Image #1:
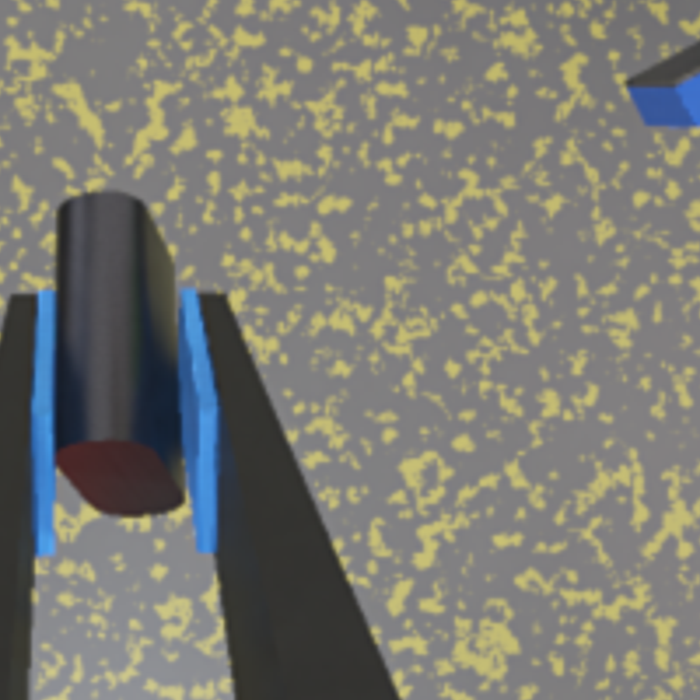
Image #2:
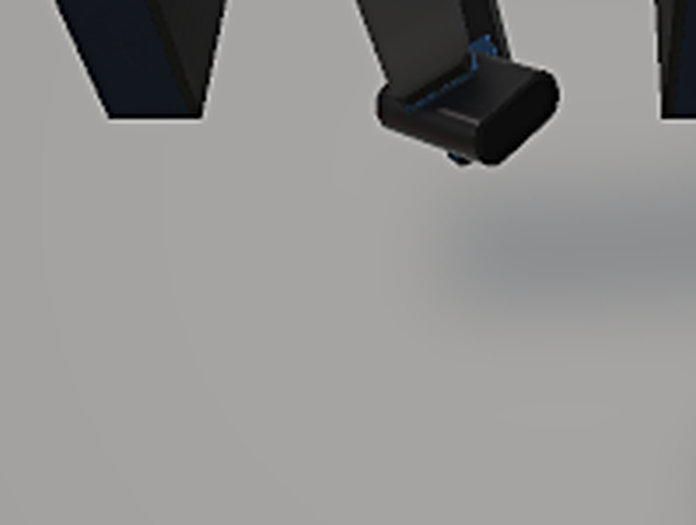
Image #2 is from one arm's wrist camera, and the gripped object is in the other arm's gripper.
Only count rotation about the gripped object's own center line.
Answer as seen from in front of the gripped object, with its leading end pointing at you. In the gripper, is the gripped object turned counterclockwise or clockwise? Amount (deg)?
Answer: 17° clockwise
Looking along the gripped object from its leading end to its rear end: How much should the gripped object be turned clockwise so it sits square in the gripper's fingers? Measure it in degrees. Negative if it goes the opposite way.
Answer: -17
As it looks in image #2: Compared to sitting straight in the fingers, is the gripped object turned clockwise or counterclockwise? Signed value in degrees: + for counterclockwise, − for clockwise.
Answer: -17
